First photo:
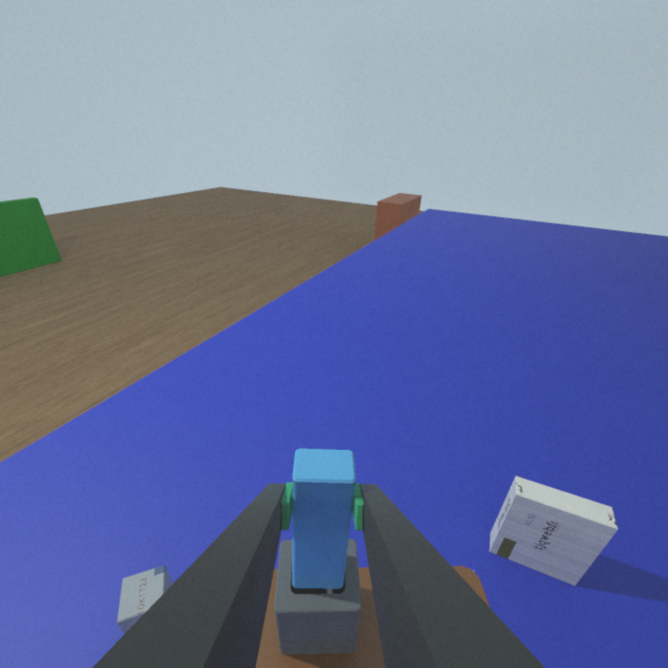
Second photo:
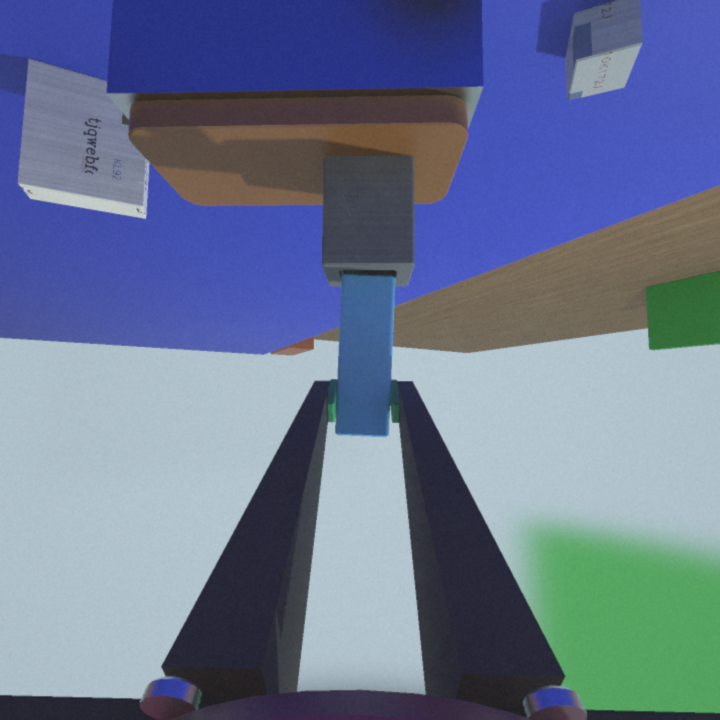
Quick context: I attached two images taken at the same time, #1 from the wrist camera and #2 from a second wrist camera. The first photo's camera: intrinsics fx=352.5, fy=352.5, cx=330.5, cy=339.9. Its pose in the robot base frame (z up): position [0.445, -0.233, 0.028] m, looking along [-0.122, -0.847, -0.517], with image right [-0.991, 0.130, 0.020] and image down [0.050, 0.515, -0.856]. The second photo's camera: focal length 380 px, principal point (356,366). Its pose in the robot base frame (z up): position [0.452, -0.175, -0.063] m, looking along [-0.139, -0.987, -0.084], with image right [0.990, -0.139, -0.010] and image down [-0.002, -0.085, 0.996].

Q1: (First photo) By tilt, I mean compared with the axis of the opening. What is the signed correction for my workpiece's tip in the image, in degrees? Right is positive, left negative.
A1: 2°
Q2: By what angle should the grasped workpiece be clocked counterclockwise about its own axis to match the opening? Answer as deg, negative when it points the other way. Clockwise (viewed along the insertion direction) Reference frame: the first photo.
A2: +1
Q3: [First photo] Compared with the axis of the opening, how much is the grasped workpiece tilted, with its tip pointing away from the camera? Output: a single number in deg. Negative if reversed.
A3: -4
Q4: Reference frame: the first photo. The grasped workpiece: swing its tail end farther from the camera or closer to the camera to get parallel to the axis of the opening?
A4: closer
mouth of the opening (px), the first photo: (318,572)
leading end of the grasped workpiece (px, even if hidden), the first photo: (317,570)
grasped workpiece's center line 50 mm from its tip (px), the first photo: (324,465)
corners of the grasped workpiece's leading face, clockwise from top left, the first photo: (296,554), (340,555), (341,587), (293,586)
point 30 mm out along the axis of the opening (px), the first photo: (318,520)
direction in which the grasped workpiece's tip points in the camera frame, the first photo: [-0.05, 0.89, 0.46]
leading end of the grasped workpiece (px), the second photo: (368,279)
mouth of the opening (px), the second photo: (368,276)
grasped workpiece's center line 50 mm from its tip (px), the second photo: (362,431)
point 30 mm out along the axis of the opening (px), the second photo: (367,367)
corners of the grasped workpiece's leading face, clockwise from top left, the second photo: (343,273), (393,275), (391,283), (345,282)
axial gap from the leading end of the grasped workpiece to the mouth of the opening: 0.7 mm
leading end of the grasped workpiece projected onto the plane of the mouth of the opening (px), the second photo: (368,276)
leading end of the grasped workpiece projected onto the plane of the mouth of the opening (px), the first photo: (317,571)
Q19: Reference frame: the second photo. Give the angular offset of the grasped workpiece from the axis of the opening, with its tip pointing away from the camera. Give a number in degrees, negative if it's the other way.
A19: -4
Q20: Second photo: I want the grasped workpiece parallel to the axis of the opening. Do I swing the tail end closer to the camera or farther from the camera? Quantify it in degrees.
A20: closer, 4°
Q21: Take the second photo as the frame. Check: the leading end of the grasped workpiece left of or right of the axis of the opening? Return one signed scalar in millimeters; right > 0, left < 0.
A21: +0.1
